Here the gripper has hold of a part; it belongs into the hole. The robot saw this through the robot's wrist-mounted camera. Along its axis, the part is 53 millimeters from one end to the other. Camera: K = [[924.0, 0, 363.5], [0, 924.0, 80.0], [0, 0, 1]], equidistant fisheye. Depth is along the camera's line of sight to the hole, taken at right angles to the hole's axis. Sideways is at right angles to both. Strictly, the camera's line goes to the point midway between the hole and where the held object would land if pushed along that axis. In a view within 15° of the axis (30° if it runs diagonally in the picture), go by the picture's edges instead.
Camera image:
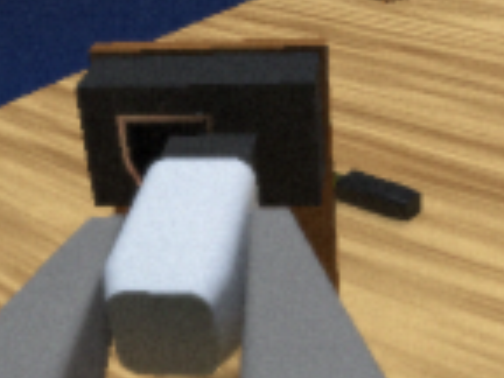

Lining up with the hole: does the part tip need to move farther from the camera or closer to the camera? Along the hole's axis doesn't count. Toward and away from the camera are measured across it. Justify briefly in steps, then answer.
Tip at (217, 168), hole at (168, 153)
Gap along the axis ≈ 10.8 mm
Pushed straight in, it lands at (225, 144)
Its miss has a component of 29.8 px closer to the camera
Scale that way ≈ 4.14 px/mm
Offset = 29.8 / 4.14 = 7.2 mm
Answer: Farther
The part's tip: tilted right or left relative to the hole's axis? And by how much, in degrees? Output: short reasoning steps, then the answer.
Tip at (217, 168)
50 mm back along its center line: (167, 321)
If it were straight, that would be at (167, 321)
The difference has a component of 0.1 px right
At about 6.55 px/mm, that's 0.1 / 6.55 = 0.0 mm
Its back end leans asin(0.0 / 50) = 0° that way
Answer: 0 degrees
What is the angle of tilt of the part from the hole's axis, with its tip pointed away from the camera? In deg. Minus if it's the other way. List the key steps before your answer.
If it were straight, the part would be seen about 30° from end-on
It's seen about 30° from end-on
Its back end leans 30 - 30 = 0°
Answer: 0
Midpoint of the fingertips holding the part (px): (189, 226)
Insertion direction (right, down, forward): [0.01, -0.38, 0.92]
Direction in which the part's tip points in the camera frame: [0.01, -0.39, 0.92]
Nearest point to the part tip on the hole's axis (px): (157, 178)
